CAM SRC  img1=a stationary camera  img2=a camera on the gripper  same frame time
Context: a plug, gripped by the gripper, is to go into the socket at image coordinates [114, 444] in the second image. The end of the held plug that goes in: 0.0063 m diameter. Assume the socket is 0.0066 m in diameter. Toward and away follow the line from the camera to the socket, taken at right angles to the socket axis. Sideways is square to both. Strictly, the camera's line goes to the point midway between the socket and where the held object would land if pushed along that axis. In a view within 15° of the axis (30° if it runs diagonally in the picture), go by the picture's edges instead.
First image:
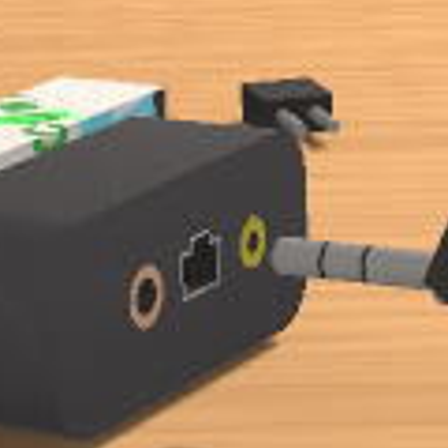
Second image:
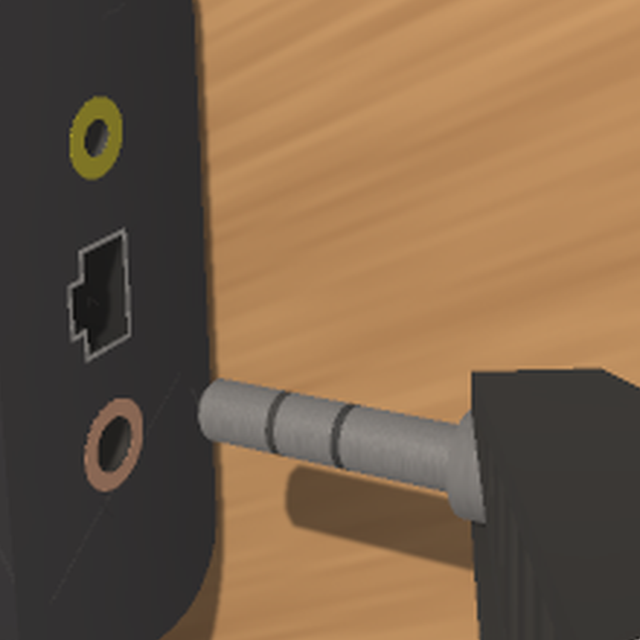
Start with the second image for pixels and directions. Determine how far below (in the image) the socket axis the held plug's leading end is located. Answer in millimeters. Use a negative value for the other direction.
-6.7
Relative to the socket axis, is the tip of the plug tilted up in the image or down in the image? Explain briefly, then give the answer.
Tip at (210, 407)
30 mm back along its center line: (471, 462)
If it were straight, that would be at (471, 483)
The difference has a component of 19.9 px up in the image
At about 10.96 px/mm, that's 19.9 / 10.96 = 1.8 mm
Its tail end leans asin(1.8 / 30) = 3° that way, so its tip points down in the image
Final answer: down
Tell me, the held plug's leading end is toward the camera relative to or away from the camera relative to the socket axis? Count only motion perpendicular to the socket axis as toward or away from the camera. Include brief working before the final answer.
The second image: tip at (210, 407), socket at (114, 444)
The first image: tip at (276, 254), socket at (146, 296)
Let g be the gap along the axis, d the offset away from the second image's camera, and s the offset downward in the second image
s ≈ -6.7 mm
In the second image it looks 8.4 mm out along the axis: 0.82 g + 0.57 d + 0.01 s = 8.4
In the first image it looks -9.9 mm across the axis (down is positive): 0.97 d - 0.24 s = -9.9
Solving: g = 18.6 mm, d = -11.9 mm
Final answer: toward
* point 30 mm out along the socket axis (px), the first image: (303, 318)
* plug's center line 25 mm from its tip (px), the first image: (414, 269)
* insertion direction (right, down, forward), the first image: [-0.85, -0.11, 0.52]
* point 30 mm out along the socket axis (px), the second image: (337, 515)
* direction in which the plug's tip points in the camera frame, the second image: [-0.81, -0.03, 0.59]
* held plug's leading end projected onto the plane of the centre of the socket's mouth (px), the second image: (73, 368)
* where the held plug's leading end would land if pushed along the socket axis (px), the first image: (181, 242)
